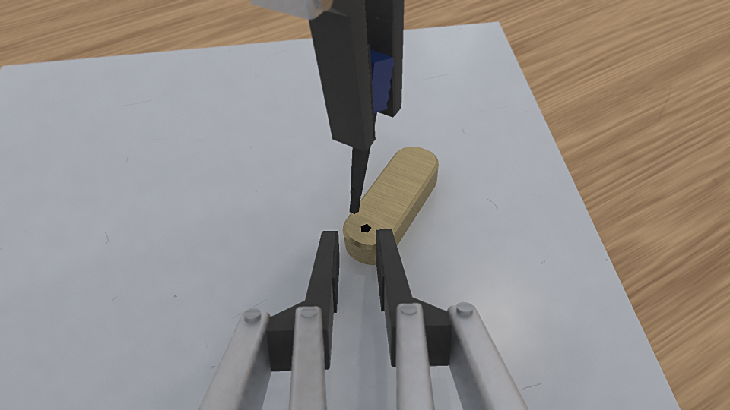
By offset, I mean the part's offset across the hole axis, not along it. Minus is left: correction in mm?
3.9 mm

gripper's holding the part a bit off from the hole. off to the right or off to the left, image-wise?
to the left

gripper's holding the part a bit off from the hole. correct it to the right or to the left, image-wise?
to the right

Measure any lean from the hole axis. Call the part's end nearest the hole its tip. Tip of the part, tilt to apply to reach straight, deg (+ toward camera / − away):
-13°

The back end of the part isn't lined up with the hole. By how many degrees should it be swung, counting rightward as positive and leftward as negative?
-11°

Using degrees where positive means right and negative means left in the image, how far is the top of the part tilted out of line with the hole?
11°

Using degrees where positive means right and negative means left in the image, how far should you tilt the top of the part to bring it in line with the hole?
-11°
